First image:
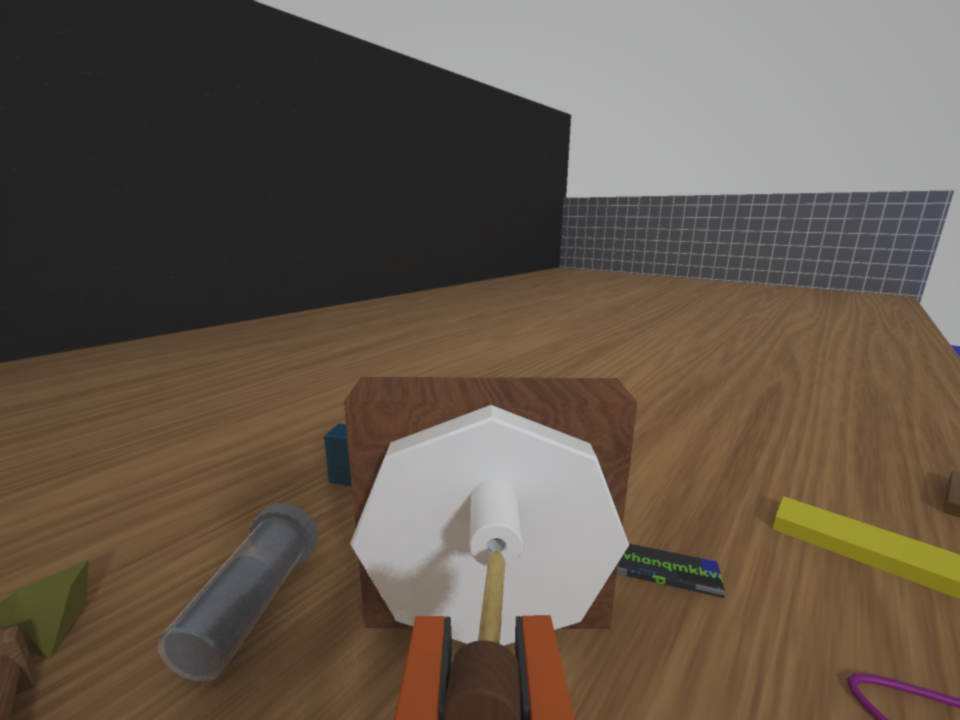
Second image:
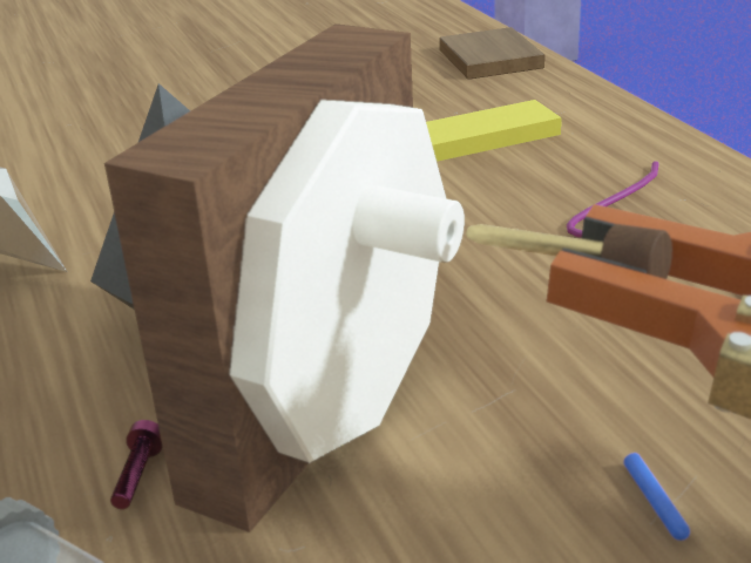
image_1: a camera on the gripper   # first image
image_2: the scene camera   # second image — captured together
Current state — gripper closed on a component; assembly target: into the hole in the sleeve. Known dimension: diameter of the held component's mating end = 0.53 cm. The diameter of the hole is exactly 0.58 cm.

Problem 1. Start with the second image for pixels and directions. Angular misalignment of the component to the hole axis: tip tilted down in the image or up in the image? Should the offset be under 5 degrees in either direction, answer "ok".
ok

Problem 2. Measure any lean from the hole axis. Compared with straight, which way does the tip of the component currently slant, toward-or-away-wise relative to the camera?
Away from the camera

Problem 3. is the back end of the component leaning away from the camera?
no

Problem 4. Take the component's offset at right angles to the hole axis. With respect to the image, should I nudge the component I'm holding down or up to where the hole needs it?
down

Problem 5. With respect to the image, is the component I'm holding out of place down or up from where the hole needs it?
up

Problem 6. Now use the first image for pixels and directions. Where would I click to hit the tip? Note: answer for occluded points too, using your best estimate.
(497, 555)

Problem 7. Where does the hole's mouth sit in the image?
(496, 547)

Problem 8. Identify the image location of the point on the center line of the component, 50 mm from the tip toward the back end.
(482, 711)

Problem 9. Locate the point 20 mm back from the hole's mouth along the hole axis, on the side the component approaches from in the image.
(498, 597)

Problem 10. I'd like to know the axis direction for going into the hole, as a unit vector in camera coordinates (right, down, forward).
[0.00, -0.30, 0.95]

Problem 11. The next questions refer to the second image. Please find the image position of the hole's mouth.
(451, 232)

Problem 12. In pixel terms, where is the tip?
(469, 232)

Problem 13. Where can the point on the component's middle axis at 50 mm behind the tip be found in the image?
(651, 260)

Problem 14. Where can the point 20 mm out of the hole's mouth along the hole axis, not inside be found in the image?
(522, 247)

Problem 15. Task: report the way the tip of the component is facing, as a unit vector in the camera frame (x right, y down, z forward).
[-0.82, -0.16, 0.55]

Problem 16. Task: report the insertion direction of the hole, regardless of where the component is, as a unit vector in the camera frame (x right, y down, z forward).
[-0.88, -0.21, 0.43]

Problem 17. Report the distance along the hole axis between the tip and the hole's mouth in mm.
5.2 mm

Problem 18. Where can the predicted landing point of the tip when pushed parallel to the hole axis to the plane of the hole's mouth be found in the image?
(452, 228)

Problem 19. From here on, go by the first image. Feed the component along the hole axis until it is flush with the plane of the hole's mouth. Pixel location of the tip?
(496, 544)

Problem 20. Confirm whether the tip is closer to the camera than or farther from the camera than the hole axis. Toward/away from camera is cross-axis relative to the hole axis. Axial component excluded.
closer
